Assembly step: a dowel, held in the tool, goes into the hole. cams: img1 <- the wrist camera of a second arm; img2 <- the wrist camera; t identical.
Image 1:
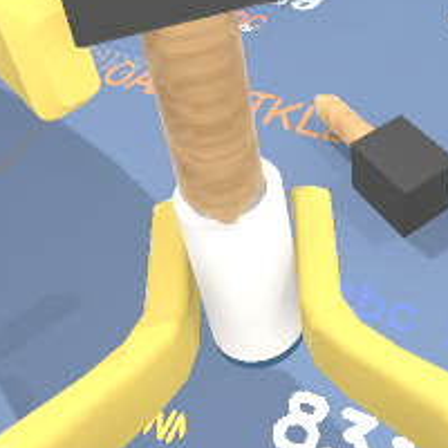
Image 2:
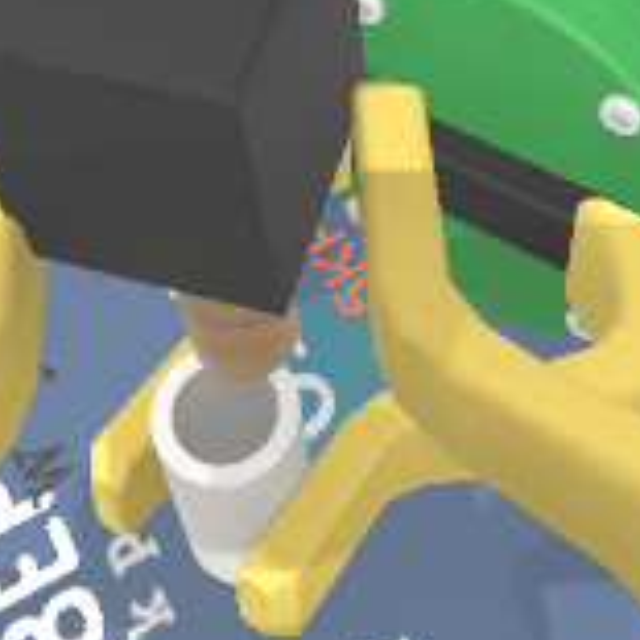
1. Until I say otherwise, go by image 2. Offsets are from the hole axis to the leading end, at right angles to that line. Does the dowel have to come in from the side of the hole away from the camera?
Yes
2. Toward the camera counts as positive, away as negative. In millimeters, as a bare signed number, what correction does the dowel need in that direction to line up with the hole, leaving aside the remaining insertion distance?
4
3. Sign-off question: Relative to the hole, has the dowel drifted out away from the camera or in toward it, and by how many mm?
Out away from the camera, 4 mm
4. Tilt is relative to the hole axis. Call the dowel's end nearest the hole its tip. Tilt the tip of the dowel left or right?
Left
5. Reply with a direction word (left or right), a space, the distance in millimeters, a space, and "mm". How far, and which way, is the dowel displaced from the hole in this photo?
right 4 mm
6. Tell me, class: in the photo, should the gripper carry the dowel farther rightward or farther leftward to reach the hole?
It should carry it farther leftward.
